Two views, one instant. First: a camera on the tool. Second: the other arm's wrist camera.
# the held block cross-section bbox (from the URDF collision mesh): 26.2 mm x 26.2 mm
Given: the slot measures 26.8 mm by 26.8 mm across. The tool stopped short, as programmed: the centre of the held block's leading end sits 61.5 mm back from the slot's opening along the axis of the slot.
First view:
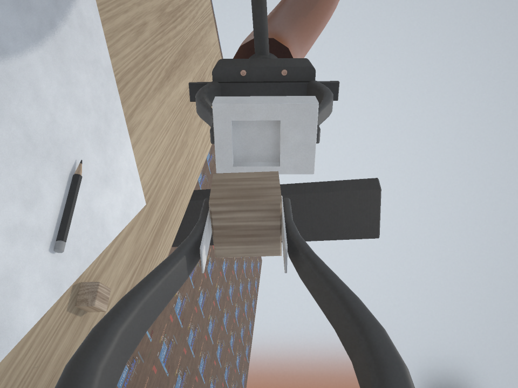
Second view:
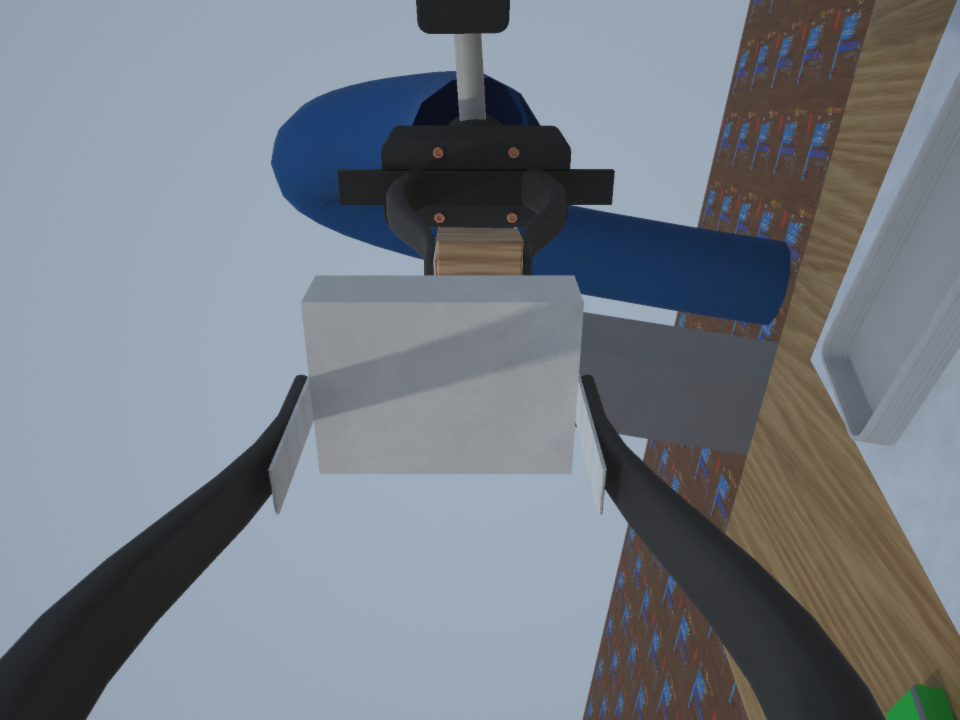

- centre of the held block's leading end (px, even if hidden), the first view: (247, 198)
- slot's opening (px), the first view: (256, 144)
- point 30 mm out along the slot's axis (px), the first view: (255, 165)
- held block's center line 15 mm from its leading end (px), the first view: (247, 219)
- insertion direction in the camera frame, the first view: [0.01, -0.46, 0.89]
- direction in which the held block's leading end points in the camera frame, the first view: [-0.01, -0.55, 0.84]
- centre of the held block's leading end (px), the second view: (479, 283)
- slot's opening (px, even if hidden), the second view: (468, 368)
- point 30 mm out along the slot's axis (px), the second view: (468, 317)
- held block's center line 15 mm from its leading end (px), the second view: (477, 272)
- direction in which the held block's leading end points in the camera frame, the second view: [0.02, 0.35, -0.94]
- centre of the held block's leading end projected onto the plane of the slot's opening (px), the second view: (481, 376)
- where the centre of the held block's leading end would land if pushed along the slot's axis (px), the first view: (250, 147)
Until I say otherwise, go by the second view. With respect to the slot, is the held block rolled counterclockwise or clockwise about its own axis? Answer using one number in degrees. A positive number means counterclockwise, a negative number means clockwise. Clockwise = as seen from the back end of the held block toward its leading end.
1
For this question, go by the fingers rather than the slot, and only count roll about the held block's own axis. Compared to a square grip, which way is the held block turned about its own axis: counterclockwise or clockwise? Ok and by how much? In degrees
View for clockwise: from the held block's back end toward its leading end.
1° counterclockwise
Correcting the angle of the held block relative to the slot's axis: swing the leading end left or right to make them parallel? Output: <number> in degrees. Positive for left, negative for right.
1
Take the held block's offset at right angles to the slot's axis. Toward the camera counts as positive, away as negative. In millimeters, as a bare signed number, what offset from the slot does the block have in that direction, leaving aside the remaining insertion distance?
-2
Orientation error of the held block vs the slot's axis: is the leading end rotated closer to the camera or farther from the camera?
closer
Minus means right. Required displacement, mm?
3 mm
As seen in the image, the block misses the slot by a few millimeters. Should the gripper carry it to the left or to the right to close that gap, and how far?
To the left, 3 mm
